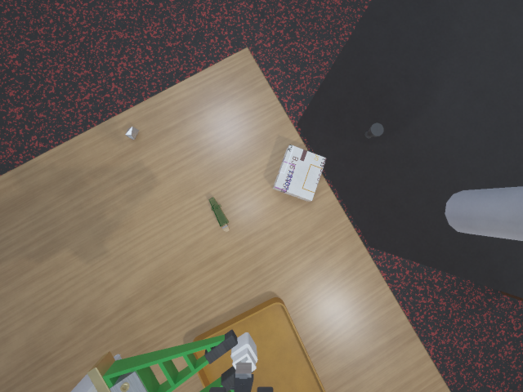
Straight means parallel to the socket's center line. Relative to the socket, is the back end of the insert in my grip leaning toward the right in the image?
No
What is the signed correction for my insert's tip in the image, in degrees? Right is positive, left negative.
-4°
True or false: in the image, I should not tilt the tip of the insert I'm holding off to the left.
False
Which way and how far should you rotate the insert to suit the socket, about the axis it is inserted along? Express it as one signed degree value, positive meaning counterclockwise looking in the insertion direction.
+31°
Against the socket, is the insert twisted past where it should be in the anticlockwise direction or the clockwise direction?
clockwise
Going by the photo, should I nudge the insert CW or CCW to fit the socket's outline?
Nudge it 31° CCW.
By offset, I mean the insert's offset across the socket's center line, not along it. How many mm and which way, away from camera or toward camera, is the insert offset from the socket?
11 mm toward the camera.
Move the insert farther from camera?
Yes
